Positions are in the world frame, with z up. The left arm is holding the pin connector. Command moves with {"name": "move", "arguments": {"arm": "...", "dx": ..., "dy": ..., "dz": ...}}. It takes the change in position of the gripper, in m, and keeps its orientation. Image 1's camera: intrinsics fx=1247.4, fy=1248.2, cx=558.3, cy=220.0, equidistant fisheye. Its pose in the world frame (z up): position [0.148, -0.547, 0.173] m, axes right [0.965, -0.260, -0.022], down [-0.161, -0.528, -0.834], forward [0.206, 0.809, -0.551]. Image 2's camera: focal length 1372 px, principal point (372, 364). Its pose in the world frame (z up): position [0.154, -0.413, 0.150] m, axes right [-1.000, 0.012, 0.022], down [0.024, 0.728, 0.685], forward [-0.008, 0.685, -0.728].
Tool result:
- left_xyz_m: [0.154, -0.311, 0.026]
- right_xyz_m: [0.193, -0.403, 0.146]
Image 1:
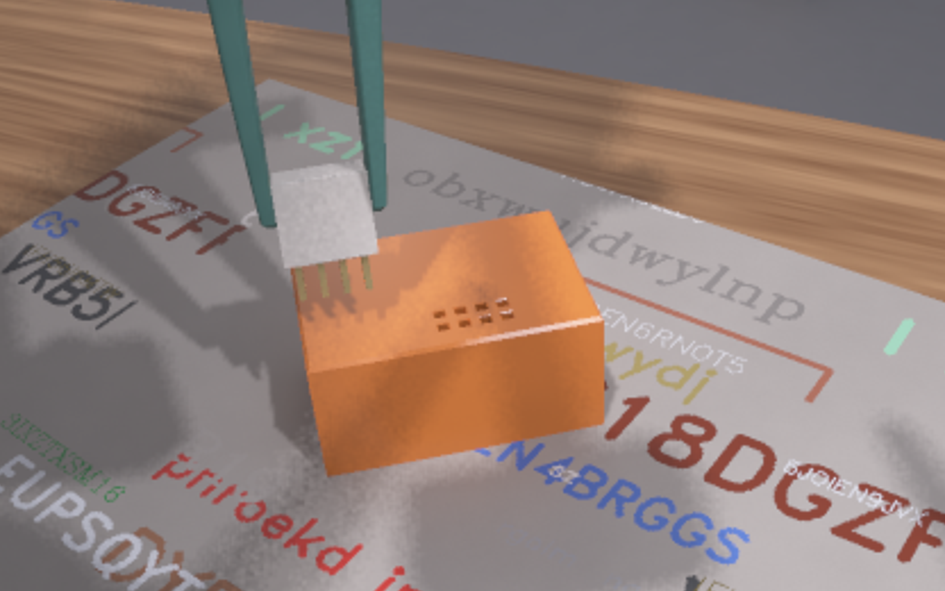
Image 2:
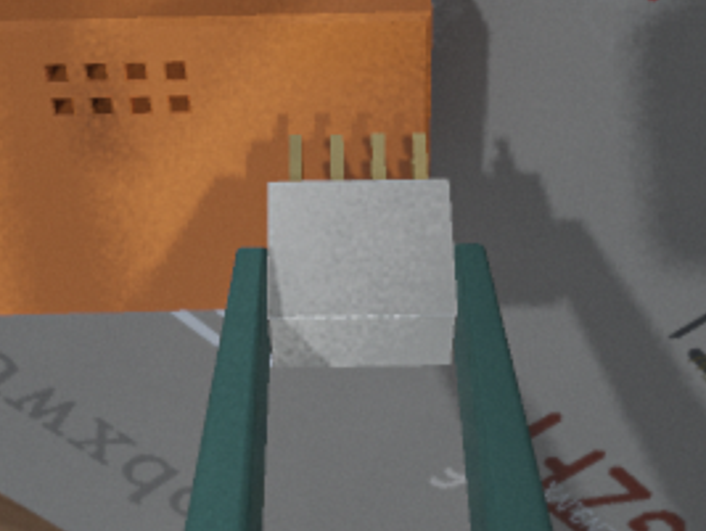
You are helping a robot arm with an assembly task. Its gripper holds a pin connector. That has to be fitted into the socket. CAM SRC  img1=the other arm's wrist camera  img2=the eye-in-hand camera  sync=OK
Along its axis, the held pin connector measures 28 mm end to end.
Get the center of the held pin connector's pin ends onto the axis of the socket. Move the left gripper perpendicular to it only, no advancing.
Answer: {"name": "move", "arguments": {"arm": "left", "dx": 0.031, "dy": -0.002, "dz": 0.000}}
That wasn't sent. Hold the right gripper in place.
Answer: {"name": "move", "arguments": {"arm": "right", "dx": 0.000, "dy": 0.000, "dz": 0.000}}
